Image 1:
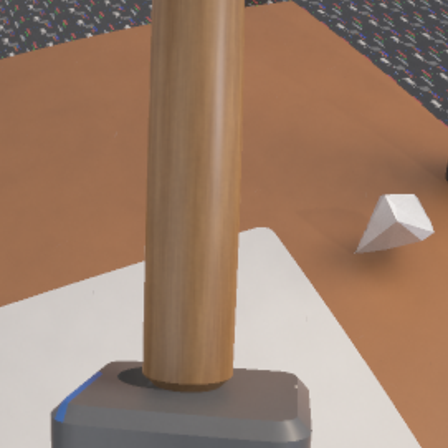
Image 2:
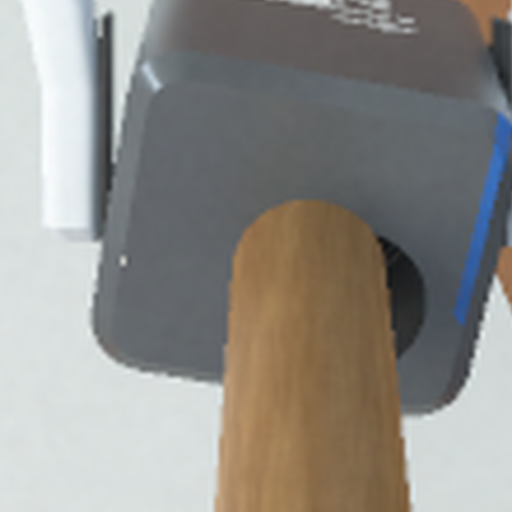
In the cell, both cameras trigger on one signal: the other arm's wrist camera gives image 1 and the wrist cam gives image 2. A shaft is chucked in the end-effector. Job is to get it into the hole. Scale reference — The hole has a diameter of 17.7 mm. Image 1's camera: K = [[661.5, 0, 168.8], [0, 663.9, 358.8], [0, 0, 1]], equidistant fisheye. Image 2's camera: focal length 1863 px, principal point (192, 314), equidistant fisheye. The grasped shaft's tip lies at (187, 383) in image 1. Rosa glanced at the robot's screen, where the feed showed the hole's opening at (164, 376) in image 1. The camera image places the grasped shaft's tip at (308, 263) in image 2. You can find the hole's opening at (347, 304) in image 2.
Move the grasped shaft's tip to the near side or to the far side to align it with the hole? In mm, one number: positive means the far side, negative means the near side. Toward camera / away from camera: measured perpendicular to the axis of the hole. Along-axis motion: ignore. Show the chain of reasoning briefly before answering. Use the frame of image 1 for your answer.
Image 1: leading end at (187, 383), hole at (164, 376)
Image 2: leading end at (308, 263), hole at (347, 304)
Let g be the gap along the axis, d the offset away from image 1's camera, and s the offset to the right in image 1
s ≈ 4.3 mm
In image 1 it looks -1.1 mm out along the axis: 0.97 g + 0.25 d = -1.1
In image 2 it looks -4.7 mm out along the axis: 0.41 g + 0.91 d - 0.08 s = -4.7
Solving: g = 0.1 mm, d = -4.8 mm
Answer: 4.8
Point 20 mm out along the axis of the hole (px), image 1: (166, 270)
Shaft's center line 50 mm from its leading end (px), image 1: (195, 103)
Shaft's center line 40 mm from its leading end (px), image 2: (311, 439)
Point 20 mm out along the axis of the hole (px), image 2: (352, 386)
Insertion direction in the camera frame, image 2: [0.05, -0.42, 0.91]
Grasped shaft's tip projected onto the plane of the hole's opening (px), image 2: (308, 263)
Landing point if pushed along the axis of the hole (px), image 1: (187, 384)
